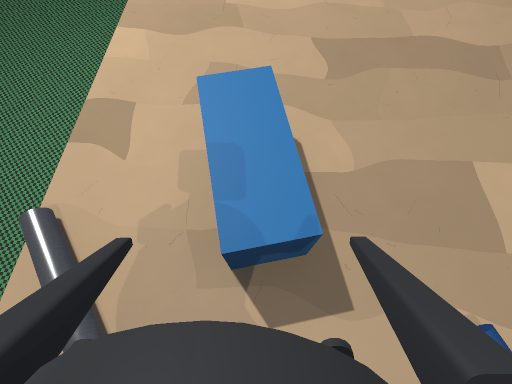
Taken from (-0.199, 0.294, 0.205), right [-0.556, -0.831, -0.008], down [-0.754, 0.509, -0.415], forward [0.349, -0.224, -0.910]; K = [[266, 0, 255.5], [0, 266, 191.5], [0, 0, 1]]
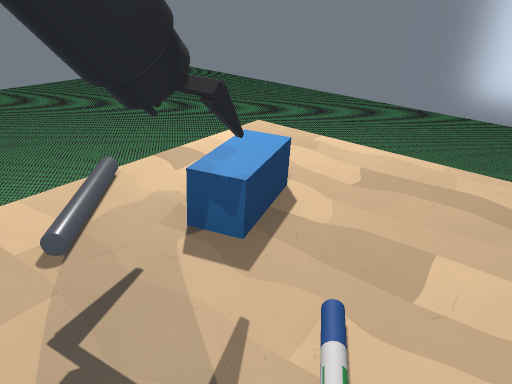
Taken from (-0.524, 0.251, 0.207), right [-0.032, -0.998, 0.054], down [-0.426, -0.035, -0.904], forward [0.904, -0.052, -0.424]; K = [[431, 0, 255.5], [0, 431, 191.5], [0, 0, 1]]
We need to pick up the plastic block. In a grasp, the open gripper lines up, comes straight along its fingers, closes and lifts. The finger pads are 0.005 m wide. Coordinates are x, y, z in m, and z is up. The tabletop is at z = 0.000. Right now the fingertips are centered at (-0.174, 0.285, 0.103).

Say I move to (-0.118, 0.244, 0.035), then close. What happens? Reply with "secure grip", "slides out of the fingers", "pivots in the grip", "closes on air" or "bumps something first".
secure grip

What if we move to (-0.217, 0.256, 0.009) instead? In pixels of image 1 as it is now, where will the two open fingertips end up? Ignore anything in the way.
(256, 303) and (381, 302)

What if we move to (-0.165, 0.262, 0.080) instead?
(188, 213) and (358, 212)

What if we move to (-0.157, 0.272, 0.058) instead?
(175, 223) and (323, 223)

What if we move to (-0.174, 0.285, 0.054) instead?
(170, 263) and (322, 262)

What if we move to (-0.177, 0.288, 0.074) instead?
(155, 265) and (331, 264)

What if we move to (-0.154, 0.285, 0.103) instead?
(113, 202) and (317, 201)

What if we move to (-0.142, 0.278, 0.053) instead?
(157, 212) and (296, 211)
